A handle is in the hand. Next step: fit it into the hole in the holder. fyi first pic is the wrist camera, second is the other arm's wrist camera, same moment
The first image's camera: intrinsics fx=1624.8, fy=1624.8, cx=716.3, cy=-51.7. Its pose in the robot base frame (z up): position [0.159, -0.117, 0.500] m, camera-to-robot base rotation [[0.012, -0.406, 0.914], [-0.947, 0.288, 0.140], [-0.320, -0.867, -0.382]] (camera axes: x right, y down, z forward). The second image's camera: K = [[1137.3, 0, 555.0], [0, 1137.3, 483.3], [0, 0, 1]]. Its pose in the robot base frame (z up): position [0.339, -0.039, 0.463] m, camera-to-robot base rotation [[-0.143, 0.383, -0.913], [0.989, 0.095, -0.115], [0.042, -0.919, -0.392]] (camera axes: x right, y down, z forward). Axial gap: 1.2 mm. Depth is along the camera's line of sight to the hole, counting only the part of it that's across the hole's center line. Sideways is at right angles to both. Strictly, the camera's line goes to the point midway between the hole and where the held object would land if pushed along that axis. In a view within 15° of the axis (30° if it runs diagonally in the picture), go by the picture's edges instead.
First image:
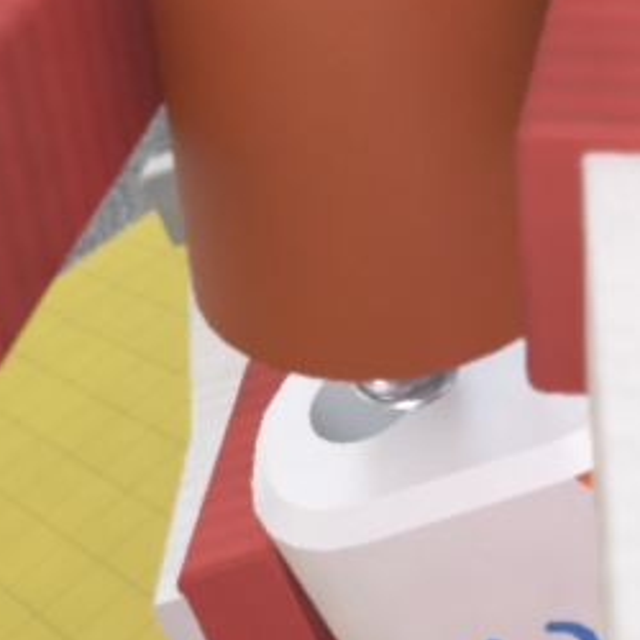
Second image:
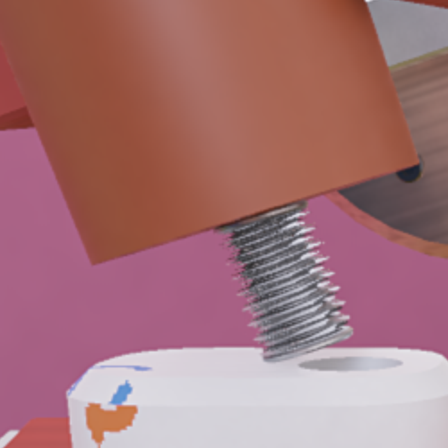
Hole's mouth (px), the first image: (365, 395)
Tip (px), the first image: (404, 374)
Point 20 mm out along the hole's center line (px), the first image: (251, 191)
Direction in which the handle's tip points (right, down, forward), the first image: [-0.02, 0.89, 0.45]
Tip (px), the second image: (309, 347)
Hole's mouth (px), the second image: (351, 363)
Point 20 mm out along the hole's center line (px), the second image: (340, 105)
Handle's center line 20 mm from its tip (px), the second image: (218, 100)
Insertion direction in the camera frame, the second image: [0.00, 0.97, 0.24]
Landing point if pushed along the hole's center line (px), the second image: (310, 362)
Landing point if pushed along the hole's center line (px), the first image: (410, 386)
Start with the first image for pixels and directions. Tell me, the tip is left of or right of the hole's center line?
Right
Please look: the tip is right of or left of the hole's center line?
Right
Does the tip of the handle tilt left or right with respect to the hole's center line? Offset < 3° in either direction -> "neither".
Left
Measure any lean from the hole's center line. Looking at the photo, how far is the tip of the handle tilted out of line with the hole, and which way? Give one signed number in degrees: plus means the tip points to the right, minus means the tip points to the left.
-16.8°
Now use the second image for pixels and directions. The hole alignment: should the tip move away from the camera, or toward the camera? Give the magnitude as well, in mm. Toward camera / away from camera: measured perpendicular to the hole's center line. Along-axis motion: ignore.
Toward, 1 mm
